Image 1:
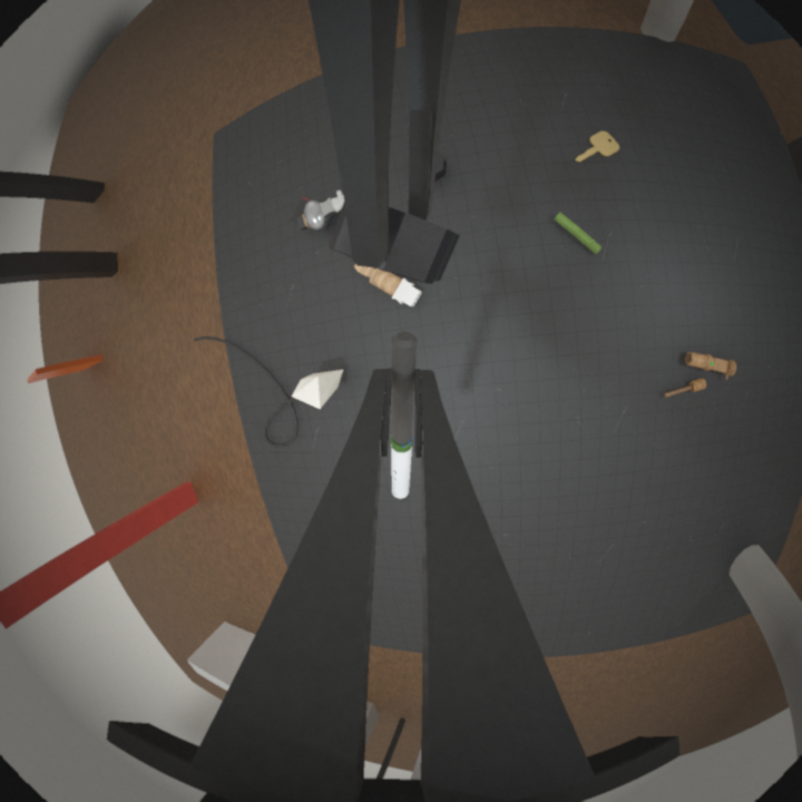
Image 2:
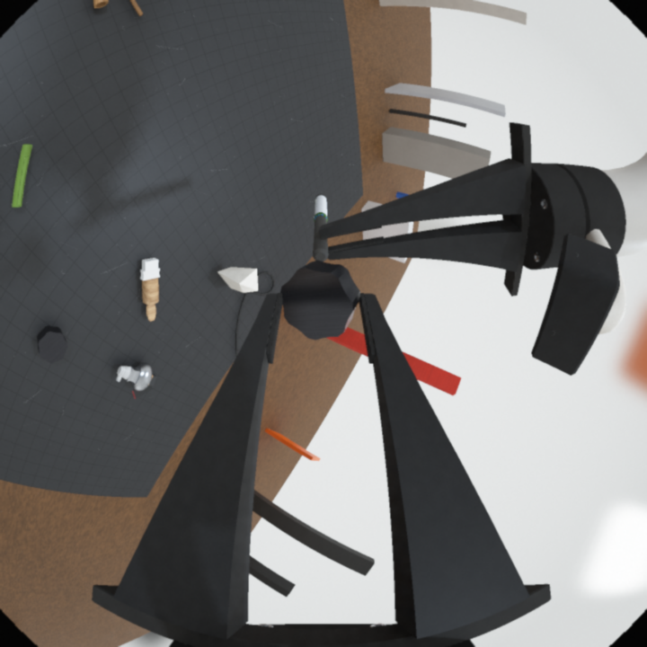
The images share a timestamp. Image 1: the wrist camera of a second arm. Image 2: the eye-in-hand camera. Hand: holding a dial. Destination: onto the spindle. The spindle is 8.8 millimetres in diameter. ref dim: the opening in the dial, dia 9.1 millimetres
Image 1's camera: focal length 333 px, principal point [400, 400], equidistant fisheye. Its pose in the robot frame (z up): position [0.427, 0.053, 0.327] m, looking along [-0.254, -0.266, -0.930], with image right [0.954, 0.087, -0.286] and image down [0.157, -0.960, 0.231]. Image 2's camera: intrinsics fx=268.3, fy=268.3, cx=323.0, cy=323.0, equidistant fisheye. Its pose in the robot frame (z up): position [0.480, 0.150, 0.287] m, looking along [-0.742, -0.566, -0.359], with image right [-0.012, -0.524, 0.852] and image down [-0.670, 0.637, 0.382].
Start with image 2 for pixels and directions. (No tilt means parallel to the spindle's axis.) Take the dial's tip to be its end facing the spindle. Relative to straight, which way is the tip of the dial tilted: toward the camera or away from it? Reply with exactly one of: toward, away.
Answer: away

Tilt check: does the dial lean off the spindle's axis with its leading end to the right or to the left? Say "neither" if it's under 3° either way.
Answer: Right

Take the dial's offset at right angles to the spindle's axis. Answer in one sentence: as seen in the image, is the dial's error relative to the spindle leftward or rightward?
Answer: Its error is rightward.

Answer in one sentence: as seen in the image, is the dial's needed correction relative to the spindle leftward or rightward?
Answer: Its needed correction is leftward.

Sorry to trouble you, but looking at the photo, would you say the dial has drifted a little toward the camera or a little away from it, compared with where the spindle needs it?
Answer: away
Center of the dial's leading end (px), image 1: [384, 260]
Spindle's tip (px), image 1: [404, 336]
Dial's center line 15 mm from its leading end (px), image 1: [403, 213]
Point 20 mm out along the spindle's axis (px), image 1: [405, 283]
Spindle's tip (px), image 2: [320, 256]
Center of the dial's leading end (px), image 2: [326, 294]
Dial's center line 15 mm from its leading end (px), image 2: [314, 305]
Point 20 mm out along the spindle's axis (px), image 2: [320, 275]
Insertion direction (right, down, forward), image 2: [-0.01, -0.68, 0.74]
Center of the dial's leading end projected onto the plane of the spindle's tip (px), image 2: [325, 265]
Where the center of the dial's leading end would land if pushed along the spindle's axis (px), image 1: [385, 337]

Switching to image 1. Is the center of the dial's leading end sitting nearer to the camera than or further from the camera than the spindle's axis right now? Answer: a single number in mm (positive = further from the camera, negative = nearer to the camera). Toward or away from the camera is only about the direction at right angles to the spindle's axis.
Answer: -0.8

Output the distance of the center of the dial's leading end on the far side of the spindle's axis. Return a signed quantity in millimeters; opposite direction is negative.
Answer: -0.8
